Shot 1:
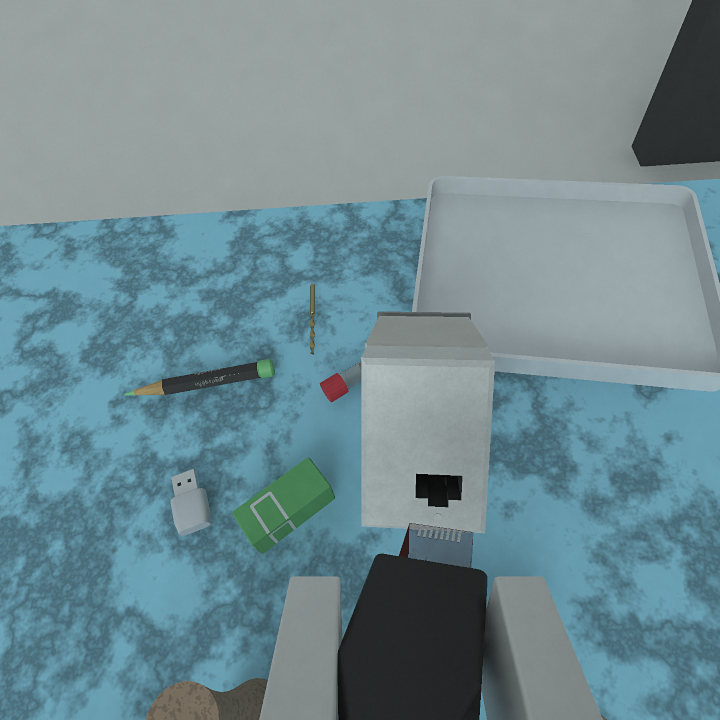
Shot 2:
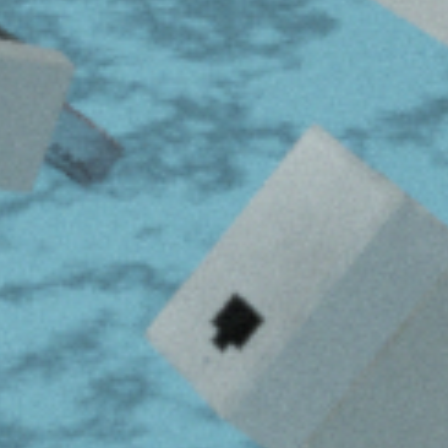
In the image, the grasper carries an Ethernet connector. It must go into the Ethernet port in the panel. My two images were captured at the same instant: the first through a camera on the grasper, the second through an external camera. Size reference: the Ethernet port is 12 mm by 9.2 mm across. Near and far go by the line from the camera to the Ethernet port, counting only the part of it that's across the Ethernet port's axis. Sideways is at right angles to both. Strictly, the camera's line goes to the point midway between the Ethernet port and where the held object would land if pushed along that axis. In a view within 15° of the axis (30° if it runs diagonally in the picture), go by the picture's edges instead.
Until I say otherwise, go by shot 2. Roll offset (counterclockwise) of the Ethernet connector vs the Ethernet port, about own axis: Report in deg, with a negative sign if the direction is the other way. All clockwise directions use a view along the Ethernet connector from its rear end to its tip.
0

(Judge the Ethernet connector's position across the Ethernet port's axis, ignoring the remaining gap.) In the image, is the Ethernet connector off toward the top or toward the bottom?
Top

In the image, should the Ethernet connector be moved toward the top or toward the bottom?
Bottom

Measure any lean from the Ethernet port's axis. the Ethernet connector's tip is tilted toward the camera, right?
yes

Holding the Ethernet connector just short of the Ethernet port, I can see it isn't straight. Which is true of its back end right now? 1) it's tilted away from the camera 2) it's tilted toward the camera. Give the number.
1
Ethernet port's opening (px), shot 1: (438, 487)
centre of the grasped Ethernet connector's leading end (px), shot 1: (440, 542)
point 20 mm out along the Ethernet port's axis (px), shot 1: (442, 528)
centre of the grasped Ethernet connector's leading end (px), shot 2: (103, 157)
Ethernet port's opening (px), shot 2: (237, 321)
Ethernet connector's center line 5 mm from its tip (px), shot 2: (79, 140)
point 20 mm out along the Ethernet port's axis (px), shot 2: (156, 262)
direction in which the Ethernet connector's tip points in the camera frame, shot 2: [0.70, 0.46, 0.54]
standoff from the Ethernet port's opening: 39.5 mm
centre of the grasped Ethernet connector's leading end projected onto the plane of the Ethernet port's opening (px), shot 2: (265, 277)
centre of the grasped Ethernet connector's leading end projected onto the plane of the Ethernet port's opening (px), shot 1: (433, 456)
